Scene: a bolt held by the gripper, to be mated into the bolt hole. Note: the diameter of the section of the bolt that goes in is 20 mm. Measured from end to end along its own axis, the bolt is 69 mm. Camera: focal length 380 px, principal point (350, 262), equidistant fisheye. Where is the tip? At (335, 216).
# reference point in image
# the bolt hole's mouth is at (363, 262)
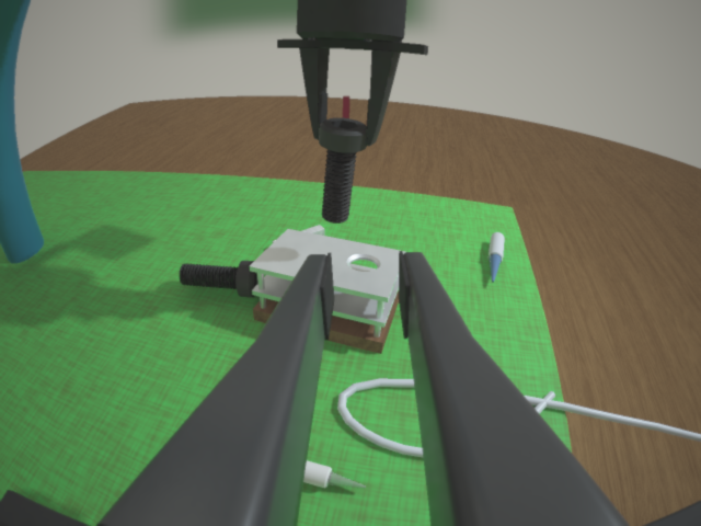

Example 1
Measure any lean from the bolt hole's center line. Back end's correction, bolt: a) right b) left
b

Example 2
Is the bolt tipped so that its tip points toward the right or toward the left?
Its tip points toward the left.

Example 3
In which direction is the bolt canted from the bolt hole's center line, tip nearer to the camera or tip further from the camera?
Further

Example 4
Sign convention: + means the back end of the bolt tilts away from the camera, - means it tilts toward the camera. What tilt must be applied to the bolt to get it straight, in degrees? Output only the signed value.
+8

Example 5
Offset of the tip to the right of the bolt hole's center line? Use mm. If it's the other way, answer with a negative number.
-23

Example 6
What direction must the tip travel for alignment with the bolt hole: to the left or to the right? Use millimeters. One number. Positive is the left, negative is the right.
-23

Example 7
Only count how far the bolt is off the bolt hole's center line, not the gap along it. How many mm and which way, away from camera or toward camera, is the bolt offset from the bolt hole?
7 mm away from the camera.

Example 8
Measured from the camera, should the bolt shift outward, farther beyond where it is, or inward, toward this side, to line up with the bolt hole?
Inward

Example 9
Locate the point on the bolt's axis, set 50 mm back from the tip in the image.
(341, 152)

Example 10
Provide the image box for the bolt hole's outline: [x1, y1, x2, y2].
[349, 255, 377, 270]

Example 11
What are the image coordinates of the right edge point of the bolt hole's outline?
(377, 263)

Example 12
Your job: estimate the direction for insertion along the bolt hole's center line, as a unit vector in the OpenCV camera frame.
[-0.05, 0.85, 0.52]

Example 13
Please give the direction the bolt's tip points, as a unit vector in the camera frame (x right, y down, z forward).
[-0.11, 0.77, 0.63]

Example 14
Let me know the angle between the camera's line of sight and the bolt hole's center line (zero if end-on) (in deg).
59°

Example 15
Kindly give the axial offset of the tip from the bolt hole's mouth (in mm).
33 mm

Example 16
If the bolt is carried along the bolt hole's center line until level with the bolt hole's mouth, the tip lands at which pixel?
(333, 256)
